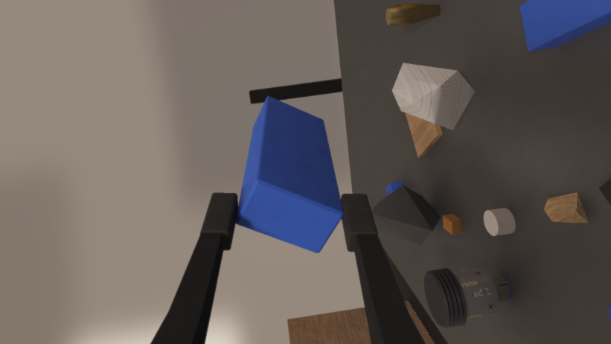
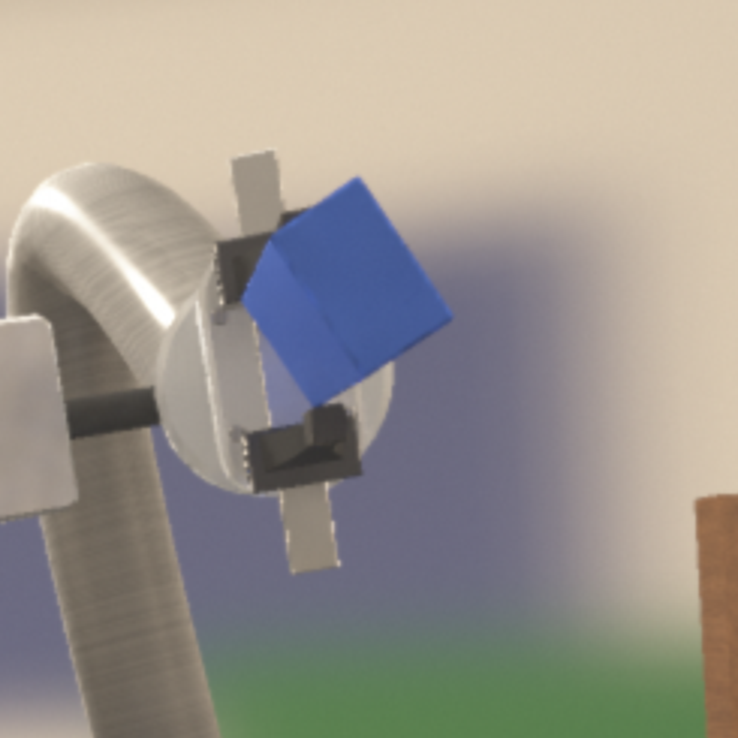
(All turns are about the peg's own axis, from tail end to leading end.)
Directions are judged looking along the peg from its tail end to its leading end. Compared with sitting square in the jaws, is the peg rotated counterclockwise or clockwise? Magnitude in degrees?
clockwise, 25°
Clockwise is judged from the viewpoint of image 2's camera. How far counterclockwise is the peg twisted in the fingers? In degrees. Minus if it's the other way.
25
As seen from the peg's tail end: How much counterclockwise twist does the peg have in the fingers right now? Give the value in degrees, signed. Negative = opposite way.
-25
